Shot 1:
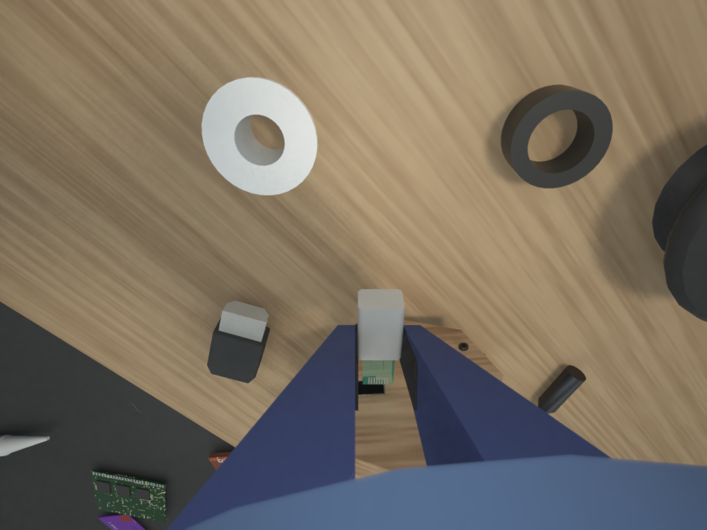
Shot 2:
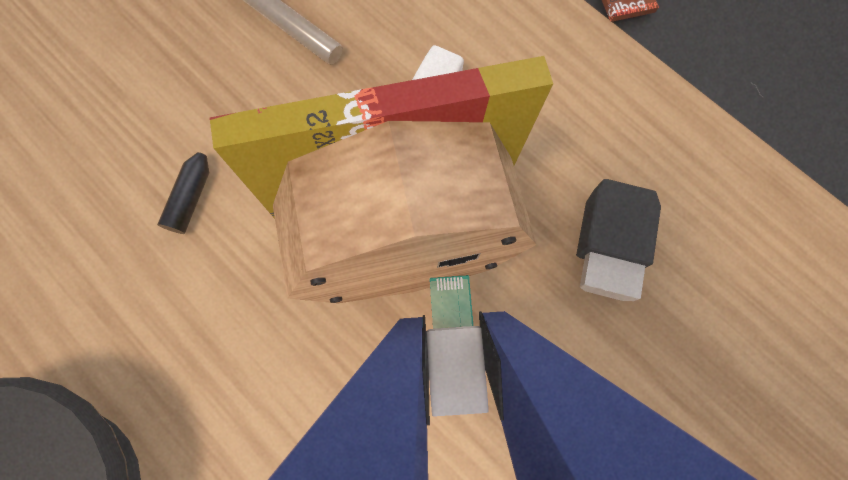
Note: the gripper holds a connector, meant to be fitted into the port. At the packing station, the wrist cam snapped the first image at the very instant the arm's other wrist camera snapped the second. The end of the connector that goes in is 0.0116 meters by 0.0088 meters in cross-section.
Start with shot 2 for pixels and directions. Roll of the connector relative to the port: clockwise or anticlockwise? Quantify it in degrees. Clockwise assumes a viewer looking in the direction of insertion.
Anticlockwise, 3 degrees

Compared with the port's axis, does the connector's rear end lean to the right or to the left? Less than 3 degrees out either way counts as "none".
Left

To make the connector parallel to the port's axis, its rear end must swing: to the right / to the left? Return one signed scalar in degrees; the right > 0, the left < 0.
+9
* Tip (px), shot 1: x=377, y=378
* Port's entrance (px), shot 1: x=368, y=387
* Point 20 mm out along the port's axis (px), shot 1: x=361, y=350
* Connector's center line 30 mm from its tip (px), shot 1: x=380, y=318
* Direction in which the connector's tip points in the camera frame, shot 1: [0.00, 0.85, 0.52]
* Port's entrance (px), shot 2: x=458, y=260
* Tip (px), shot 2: x=449, y=278
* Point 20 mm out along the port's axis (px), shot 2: x=474, y=325
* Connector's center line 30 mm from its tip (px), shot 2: x=457, y=382
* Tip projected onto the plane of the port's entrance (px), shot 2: x=445, y=263
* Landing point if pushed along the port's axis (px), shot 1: x=378, y=386
